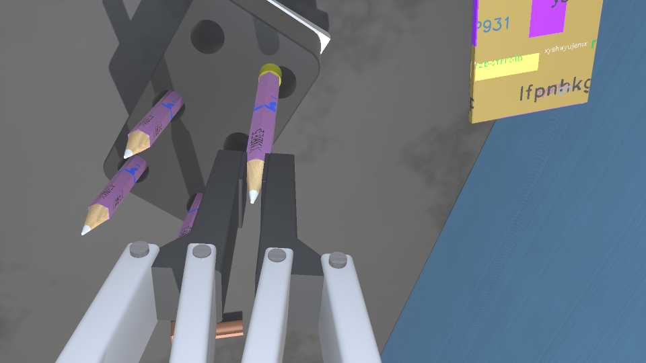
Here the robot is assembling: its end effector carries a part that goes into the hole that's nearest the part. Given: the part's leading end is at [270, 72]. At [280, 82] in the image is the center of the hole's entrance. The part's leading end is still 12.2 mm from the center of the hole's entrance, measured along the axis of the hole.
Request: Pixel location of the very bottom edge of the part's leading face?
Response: [271, 80]

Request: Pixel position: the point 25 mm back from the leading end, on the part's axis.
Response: [267, 99]

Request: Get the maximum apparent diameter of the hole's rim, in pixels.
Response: 33

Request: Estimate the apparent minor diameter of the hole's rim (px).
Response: 32

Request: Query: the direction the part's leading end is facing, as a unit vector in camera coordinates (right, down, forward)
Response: [-0.01, -0.58, 0.82]

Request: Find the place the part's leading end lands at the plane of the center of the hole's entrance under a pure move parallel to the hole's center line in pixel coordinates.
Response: [273, 66]

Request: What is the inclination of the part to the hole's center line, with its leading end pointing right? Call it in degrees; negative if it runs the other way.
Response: -1

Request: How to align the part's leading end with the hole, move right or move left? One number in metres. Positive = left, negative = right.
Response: -0.0030

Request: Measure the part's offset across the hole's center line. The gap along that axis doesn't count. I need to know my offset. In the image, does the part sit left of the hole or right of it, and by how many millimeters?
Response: Left of it, 3.0 mm

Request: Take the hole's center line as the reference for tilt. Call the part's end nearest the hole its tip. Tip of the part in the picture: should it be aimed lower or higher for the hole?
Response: lower

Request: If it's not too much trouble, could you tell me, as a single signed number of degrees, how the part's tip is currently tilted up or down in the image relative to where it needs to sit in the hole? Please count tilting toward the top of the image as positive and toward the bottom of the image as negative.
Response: +12°

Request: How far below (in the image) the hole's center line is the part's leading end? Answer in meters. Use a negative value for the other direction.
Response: -0.0075

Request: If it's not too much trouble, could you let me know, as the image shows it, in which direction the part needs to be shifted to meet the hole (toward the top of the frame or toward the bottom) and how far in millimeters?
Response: Toward the bottom of the frame, 7.5 mm
